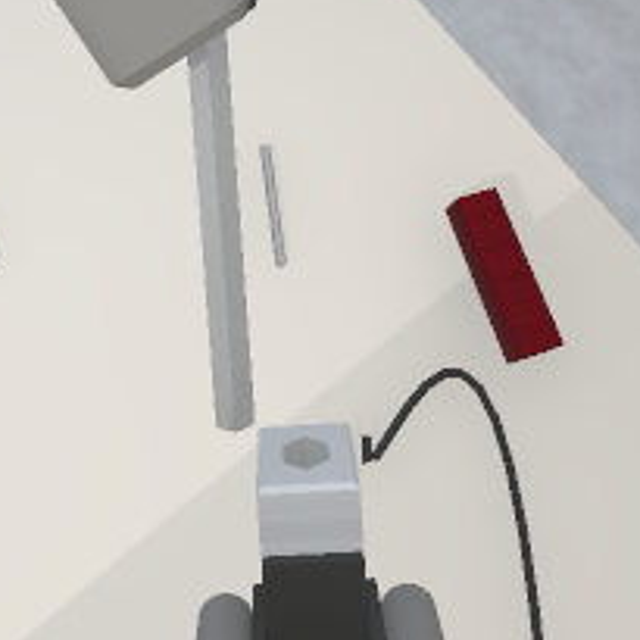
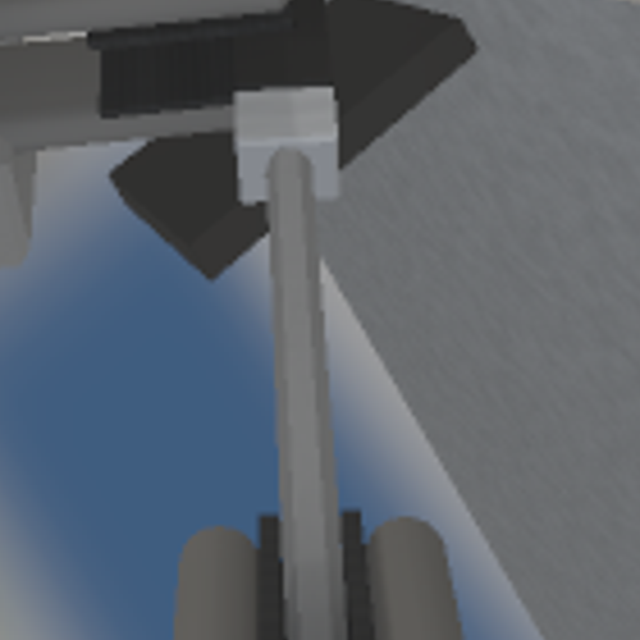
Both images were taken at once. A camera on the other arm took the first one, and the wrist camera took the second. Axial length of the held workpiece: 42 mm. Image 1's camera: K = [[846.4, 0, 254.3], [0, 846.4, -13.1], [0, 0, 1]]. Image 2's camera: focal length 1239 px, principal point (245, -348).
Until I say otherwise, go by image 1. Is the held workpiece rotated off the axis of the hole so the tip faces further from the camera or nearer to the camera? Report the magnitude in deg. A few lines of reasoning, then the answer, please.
Tip at (235, 420)
20 mm back along its center line: (217, 176)
If it were straight, that would be at (217, 176)
The difference has a component of 0.0 px nearer to the camera
At about 3.73 px/mm, that's 0.0 / 3.73 = 0.0 mm
Its rear end leans asin(0.0 / 20) = 0° that way
=> 0°
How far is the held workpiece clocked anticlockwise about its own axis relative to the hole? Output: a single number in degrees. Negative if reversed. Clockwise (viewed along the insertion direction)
3
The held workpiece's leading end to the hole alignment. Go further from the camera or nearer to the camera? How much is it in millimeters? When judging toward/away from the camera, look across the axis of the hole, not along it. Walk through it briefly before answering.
Image 1: tip at (235, 420), hole at (305, 452)
Image 2: tip at (288, 160), hole at (288, 173)
Let g be the gap along the axis, d the offset away from image 1's camera, and s the offset to the right in image 1
s ≈ -5.4 mm
In image 1 it looks 2.5 mm out along the axis: 0.84 g + 0.54 d + 0.02 s = 2.5
In image 2 it looks 0.0 mm across the axis (right is positive): 1.0 d + 0.04 s = 0.0
Solving: g = 3.0 mm, d = 0.2 mm
=> Nearer, 0.2 mm
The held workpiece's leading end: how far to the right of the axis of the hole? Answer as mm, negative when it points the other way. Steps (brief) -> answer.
Tip at (235, 420), hole at (305, 452)
Gap along the axis ≈ 2.9 mm
Pushed straight in, it lands at (238, 456)
Its miss has a component of 67.3 px to the left
Scale that way ≈ 12.47 px/mm
Offset = 67.3 / 12.47 = 5.4 mm
=> -5.4
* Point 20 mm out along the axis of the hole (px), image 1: (288, 208)
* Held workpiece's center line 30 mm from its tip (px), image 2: (315, 605)
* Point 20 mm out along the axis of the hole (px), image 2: (303, 423)
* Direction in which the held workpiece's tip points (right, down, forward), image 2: [-0.02, -0.50, 0.87]
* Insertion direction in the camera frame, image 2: [-0.02, -0.50, 0.87]
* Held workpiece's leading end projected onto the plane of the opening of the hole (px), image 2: (286, 129)
